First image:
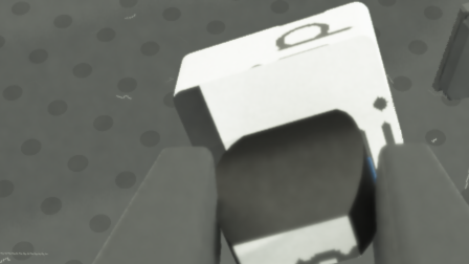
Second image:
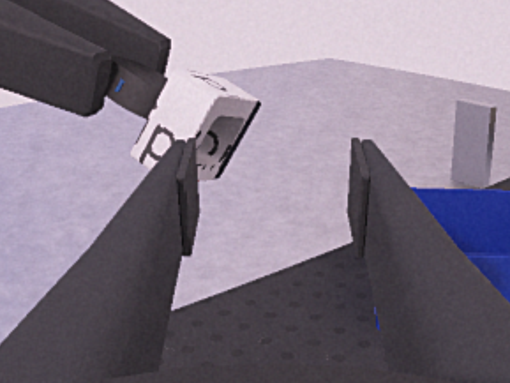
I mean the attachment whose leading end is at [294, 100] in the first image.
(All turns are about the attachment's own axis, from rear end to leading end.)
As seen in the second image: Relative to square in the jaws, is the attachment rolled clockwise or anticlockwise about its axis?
clockwise
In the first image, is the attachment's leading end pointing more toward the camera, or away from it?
away
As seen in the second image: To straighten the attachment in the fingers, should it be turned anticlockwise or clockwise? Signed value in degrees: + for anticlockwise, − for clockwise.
17
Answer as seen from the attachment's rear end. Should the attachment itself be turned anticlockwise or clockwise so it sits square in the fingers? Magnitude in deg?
17° clockwise
